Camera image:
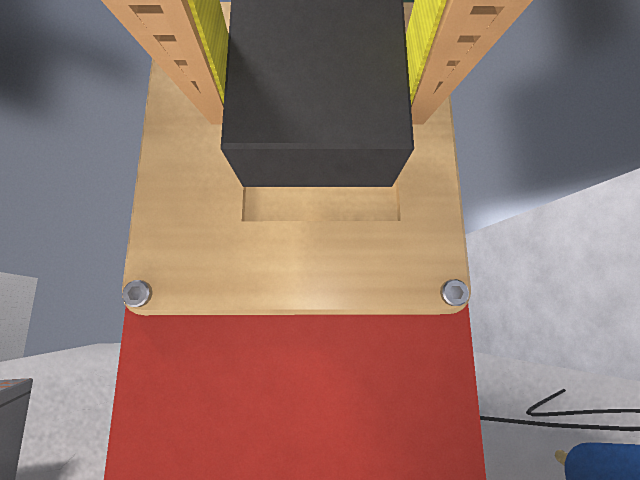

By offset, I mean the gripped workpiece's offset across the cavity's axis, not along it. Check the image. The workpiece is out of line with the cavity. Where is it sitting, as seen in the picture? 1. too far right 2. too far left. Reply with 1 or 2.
2
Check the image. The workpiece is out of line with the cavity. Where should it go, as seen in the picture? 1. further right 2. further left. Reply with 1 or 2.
1
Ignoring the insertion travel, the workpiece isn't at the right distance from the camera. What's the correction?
Bring it closer to the camera.
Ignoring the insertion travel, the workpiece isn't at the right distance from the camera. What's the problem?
It's too far from the camera.
